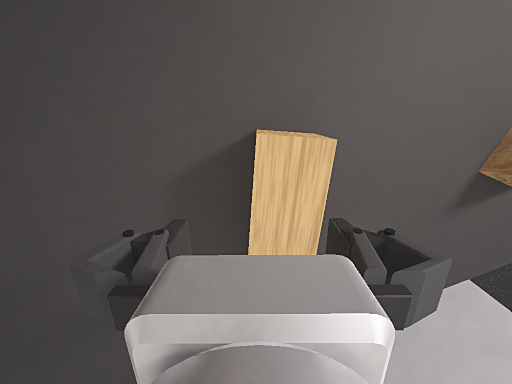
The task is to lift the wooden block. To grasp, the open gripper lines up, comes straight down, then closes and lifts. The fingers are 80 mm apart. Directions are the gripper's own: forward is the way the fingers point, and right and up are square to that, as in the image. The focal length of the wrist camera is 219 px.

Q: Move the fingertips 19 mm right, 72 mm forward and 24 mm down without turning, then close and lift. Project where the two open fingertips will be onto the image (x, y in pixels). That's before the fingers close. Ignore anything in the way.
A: (235, 219) and (321, 219)

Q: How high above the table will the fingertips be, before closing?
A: 40 mm

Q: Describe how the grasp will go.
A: It's held firmly, and lifts cleanly.

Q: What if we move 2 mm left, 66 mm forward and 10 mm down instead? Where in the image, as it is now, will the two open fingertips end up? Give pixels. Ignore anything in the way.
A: (210, 208) and (301, 208)

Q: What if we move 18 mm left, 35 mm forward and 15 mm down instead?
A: (181, 230) and (286, 230)
